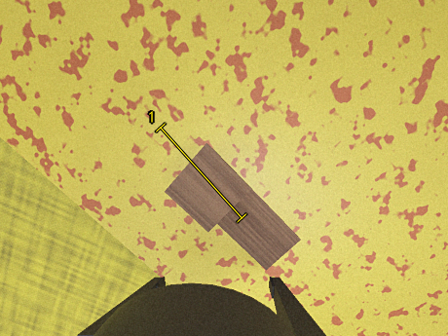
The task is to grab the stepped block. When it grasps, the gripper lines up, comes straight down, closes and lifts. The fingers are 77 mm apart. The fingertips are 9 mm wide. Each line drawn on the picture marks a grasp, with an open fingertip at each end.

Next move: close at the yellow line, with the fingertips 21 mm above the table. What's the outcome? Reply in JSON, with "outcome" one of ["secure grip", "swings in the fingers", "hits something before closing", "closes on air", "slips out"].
{"outcome": "secure grip"}
